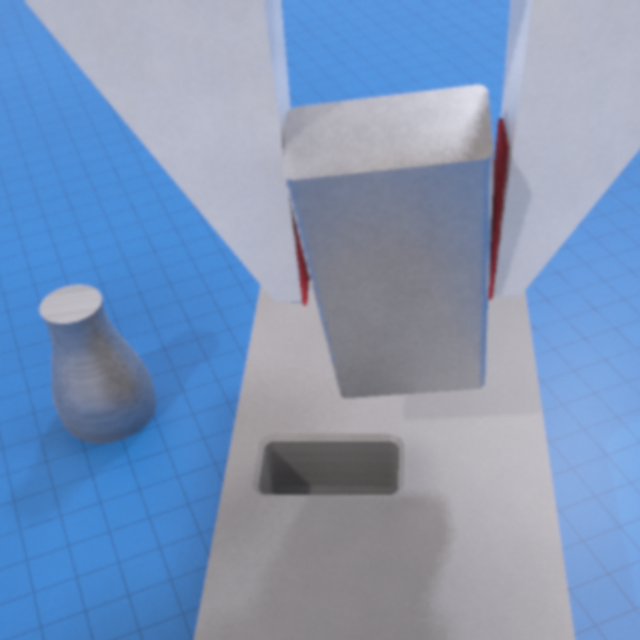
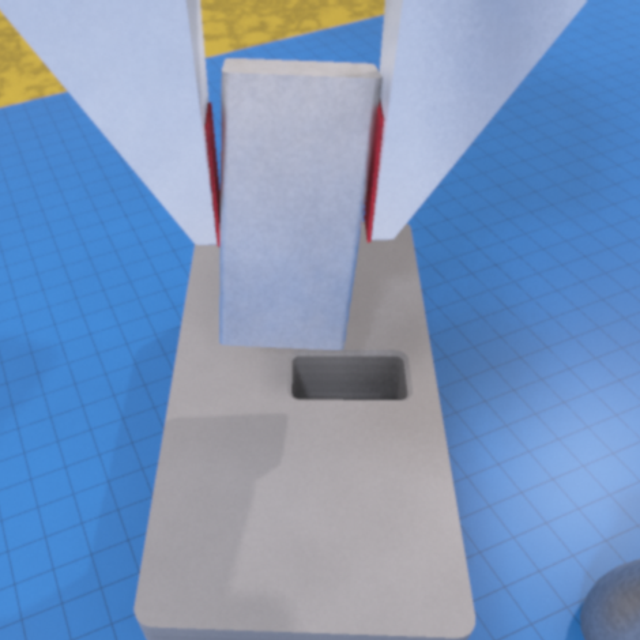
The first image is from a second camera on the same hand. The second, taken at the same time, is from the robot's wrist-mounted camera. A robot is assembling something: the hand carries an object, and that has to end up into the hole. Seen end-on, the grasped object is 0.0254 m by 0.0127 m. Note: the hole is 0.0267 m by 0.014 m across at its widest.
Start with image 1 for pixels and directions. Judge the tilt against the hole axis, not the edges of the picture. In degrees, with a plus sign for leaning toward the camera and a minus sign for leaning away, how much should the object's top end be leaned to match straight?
-14°
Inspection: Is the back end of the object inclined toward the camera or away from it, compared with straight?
The back end is inclined 14° toward the camera.
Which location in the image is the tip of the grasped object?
(410,363)
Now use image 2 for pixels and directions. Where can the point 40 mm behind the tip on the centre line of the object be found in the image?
(296,130)
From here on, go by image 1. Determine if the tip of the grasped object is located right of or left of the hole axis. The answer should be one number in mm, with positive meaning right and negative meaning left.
16
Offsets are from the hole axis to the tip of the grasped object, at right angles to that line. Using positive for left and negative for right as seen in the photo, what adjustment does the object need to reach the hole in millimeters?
+16 mm
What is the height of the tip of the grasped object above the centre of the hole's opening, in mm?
20 mm
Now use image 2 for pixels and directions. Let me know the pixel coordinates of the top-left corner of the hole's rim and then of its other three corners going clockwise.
(292,352), (403,353), (409,397), (291,396)
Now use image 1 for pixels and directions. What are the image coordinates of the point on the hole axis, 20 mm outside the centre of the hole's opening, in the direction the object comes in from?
(321,386)
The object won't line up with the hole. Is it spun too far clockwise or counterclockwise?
It's spun 2° too far counterclockwise.
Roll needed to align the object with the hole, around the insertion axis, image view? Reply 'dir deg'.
cw 2
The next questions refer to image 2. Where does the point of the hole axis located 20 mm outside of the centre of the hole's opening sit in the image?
(354,311)
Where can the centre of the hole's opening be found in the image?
(348,374)
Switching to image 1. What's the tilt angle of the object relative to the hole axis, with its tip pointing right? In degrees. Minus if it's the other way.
5
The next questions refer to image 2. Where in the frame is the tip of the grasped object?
(281,331)
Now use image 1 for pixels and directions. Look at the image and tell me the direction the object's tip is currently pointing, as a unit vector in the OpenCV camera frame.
[0.14, 0.42, 0.90]
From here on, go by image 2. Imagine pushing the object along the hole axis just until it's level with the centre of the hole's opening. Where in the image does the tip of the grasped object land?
(282,393)
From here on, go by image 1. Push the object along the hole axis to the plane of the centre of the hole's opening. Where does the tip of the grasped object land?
(409,441)
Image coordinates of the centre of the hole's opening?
(329,463)
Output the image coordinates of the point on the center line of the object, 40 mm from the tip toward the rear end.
(392,192)
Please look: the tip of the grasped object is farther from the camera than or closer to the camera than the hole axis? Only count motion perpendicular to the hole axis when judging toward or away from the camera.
Farther
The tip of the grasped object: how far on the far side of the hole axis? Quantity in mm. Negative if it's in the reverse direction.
5
